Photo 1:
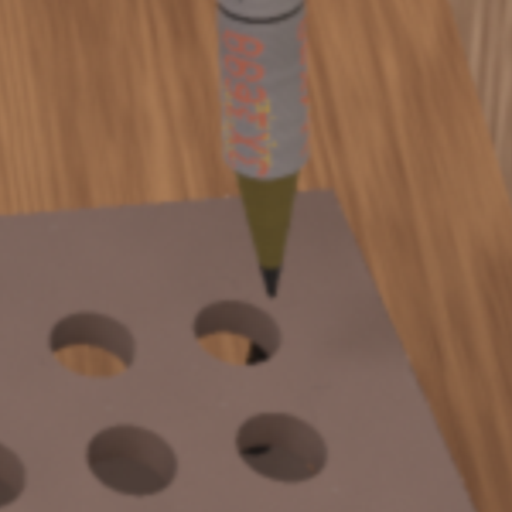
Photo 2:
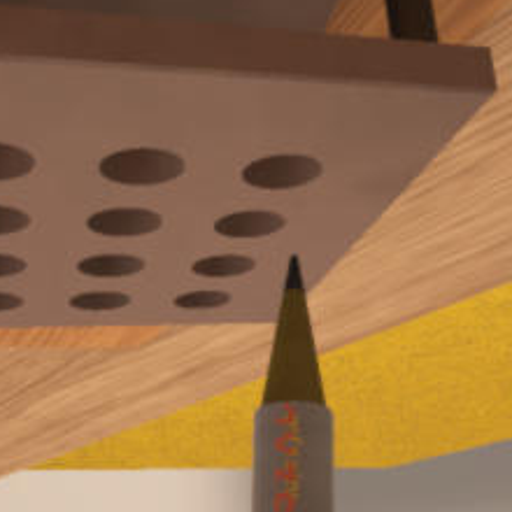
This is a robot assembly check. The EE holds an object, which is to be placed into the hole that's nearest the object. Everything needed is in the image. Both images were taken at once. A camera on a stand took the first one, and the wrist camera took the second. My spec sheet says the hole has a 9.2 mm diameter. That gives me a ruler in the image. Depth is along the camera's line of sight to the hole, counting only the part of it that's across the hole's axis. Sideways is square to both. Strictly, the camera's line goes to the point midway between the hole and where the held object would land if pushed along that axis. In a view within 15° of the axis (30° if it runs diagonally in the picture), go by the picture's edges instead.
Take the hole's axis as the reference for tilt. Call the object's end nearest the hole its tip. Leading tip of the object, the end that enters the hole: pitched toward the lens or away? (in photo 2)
Away
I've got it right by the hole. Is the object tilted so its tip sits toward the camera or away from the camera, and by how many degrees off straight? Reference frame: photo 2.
Tip away from the camera, 10°
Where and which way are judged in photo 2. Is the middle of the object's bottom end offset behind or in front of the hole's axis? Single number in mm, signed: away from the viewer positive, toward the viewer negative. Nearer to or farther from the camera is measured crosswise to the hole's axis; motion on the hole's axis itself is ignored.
+3.4
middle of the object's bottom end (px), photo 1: [271, 295]
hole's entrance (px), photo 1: [237, 332]
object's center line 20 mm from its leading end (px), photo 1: [265, 143]
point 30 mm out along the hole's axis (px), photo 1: [281, 129]
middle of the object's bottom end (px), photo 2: [294, 256]
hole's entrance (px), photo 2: [282, 172]
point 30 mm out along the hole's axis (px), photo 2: [309, 437]
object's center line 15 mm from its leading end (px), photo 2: [293, 380]
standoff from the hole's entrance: 9.0 mm
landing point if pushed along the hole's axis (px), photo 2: [286, 184]
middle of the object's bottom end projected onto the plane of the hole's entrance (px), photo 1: [258, 353]
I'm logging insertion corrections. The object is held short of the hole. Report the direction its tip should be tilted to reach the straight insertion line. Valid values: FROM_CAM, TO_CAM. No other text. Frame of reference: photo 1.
FROM_CAM
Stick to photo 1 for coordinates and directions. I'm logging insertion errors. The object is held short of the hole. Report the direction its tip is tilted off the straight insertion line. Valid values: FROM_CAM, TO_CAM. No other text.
TO_CAM
